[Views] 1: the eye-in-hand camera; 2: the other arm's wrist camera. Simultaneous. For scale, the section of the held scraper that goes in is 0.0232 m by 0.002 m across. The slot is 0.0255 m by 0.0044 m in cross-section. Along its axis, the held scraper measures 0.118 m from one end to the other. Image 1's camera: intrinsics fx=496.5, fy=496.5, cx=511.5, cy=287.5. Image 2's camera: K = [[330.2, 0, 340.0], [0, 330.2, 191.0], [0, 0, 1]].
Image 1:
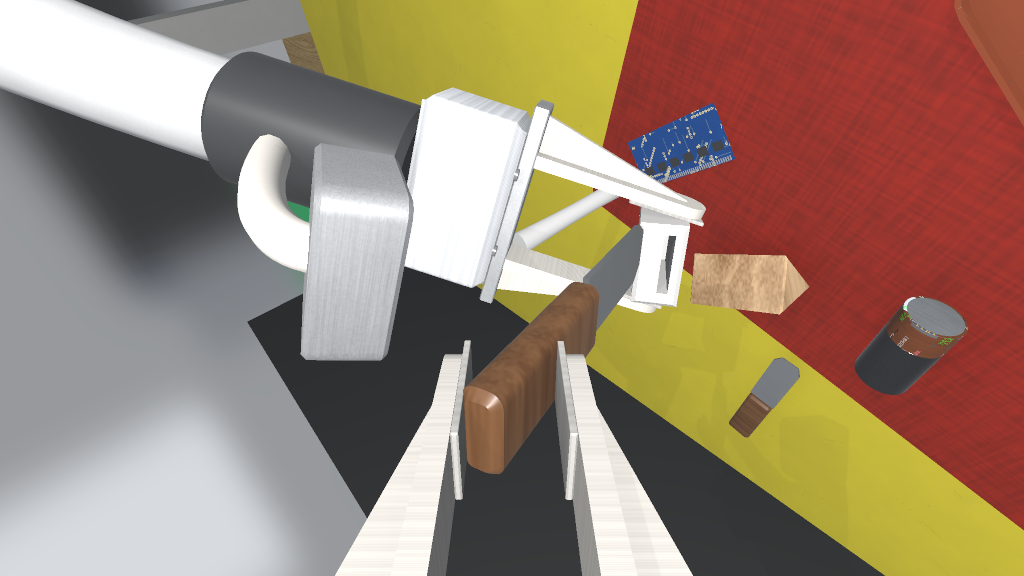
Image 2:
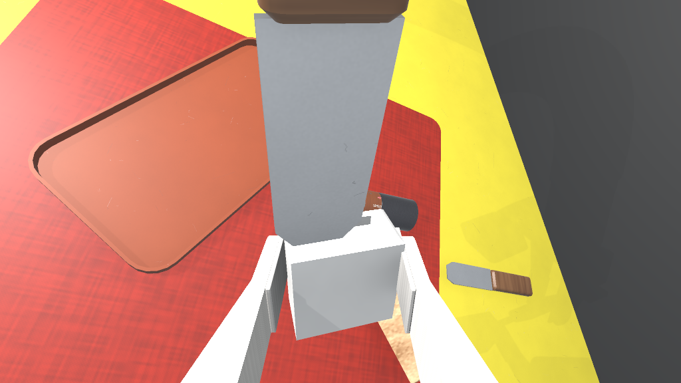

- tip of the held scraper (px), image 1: (640, 247)
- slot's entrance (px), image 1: (665, 265)
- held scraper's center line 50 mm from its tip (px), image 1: (595, 299)
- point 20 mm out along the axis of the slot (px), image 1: (667, 287)
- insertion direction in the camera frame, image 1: [0.24, -0.44, 0.86]
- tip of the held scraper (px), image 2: (317, 240)
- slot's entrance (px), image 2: (336, 225)
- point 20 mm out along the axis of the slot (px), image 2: (338, 171)
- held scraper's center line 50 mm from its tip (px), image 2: (328, 77)
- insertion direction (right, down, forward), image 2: [-0.03, 0.84, 0.54]
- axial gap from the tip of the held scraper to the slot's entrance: 4.4 mm
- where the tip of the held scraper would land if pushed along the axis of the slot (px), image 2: (317, 252)
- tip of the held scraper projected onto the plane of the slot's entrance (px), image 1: (640, 243)
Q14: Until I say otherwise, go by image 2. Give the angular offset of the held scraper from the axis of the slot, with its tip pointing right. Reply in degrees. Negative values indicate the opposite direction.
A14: -3.0
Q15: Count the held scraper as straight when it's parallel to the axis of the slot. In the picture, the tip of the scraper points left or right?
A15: left
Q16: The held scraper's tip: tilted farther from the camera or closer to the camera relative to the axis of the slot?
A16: farther
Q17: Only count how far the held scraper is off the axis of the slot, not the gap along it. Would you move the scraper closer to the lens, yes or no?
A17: No
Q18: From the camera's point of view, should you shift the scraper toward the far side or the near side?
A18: The far side
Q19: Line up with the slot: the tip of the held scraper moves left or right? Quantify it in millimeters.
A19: right, 5.6 mm
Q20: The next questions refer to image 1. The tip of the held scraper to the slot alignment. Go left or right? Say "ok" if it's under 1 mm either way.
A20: right
